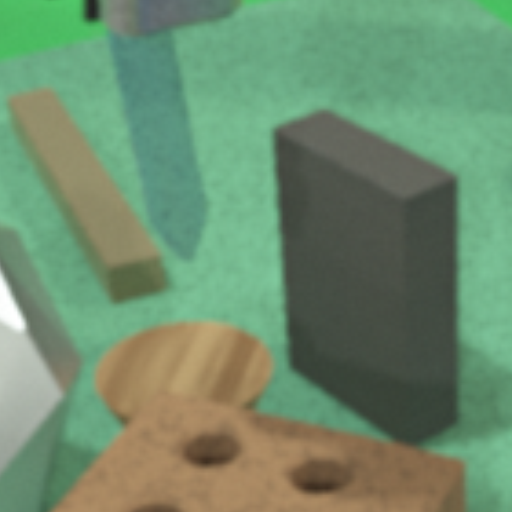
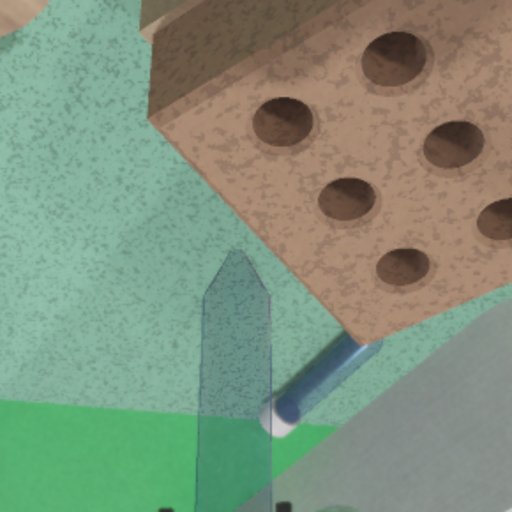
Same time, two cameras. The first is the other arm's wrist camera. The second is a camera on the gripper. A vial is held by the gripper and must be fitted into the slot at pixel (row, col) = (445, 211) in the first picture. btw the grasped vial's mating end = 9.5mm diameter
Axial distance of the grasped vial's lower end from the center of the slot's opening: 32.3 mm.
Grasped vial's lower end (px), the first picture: x=187, y=258
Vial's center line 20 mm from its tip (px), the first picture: x=164, y=152
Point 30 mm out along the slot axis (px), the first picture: x=194, y=295
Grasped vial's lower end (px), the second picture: x=237, y=254
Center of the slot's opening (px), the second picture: x=283, y=126
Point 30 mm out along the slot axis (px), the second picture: x=289, y=256
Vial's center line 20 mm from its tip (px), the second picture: x=235, y=369
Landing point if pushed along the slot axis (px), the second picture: x=236, y=113
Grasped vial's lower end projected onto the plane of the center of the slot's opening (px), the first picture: x=205, y=417

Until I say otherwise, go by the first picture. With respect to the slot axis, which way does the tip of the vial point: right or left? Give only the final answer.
Right

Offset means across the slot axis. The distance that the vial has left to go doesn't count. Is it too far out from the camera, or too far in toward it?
Too far out from the camera, 8.1 mm.

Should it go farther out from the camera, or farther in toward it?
Farther in toward the camera, 8.1 mm.

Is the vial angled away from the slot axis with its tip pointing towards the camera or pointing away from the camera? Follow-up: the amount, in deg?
1 degree away

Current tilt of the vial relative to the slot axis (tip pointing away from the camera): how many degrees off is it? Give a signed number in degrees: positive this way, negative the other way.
1
